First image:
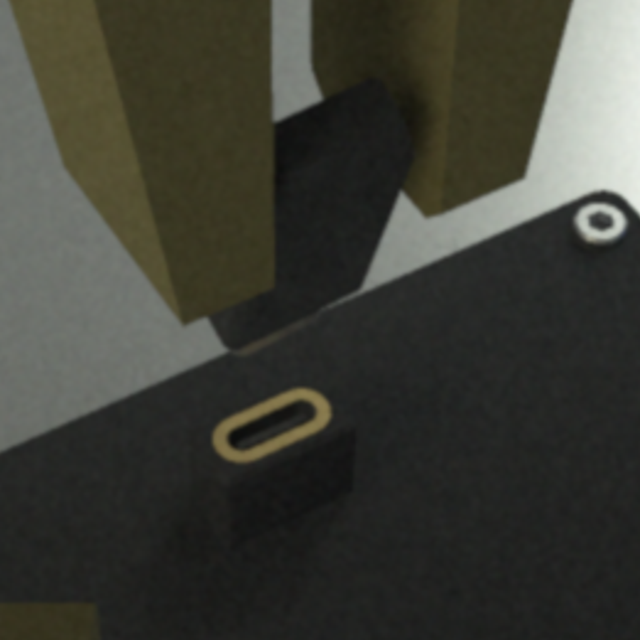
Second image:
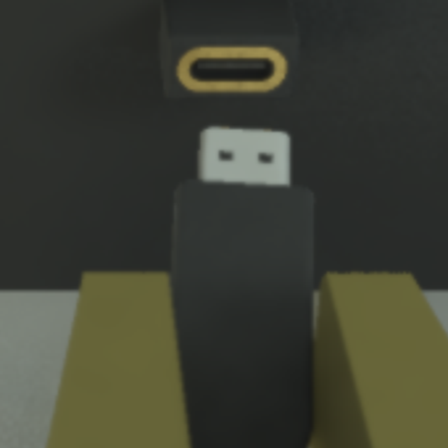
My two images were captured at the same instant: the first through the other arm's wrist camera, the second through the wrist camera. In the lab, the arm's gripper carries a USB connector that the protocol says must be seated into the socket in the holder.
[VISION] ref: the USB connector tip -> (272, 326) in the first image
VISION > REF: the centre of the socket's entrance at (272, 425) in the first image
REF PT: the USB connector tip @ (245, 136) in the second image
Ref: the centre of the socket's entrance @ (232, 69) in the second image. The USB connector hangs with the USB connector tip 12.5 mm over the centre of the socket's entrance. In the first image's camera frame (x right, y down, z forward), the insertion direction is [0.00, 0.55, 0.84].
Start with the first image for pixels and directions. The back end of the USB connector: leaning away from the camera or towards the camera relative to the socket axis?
Towards

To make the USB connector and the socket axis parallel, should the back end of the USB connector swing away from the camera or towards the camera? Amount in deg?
21 degrees away

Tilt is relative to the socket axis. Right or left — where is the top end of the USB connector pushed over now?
It is pushed over to the right.

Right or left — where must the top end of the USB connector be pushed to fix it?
It must be pushed to the left.

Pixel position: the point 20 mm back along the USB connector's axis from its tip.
(302, 228)

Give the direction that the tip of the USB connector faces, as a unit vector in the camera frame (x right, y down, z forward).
[-0.11, 0.21, 0.97]

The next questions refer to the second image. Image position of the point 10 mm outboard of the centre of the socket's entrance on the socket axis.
(242, 122)

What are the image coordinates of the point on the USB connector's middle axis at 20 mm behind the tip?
(240, 321)

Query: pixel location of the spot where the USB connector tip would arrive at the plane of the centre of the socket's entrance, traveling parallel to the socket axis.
(232, 69)

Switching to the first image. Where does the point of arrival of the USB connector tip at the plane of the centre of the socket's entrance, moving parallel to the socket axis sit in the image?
(272, 425)
